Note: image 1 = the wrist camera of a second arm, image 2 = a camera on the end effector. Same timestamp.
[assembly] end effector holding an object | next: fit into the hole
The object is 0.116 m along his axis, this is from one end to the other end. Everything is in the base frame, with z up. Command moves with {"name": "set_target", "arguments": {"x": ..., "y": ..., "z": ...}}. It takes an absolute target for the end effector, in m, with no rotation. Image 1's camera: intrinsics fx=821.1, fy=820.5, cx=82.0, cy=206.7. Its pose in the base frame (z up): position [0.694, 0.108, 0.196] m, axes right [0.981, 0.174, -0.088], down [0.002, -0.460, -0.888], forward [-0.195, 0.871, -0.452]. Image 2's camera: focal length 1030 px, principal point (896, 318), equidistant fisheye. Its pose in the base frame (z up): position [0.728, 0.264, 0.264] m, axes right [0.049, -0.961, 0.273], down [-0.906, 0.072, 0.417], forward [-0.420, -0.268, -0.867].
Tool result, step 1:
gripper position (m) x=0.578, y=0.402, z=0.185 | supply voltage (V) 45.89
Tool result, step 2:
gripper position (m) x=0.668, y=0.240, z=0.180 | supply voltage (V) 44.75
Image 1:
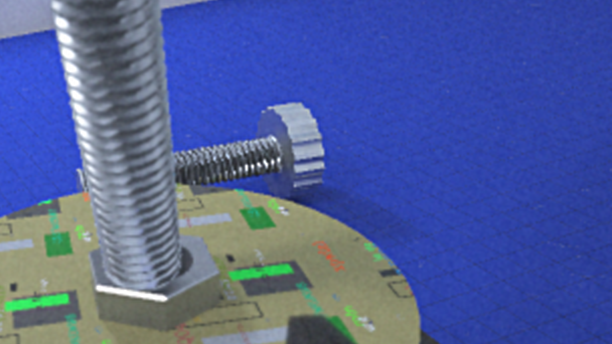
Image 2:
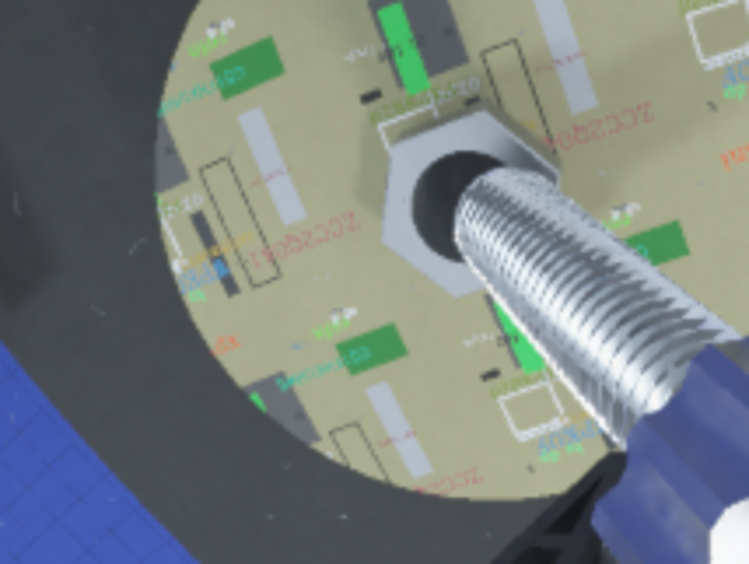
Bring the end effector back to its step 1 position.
{"name": "set_target", "arguments": {"x": 0.578, "y": 0.402, "z": 0.185}}

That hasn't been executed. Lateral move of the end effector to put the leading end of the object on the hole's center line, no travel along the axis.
{"name": "set_target", "arguments": {"x": 0.669, "y": 0.247, "z": 0.180}}
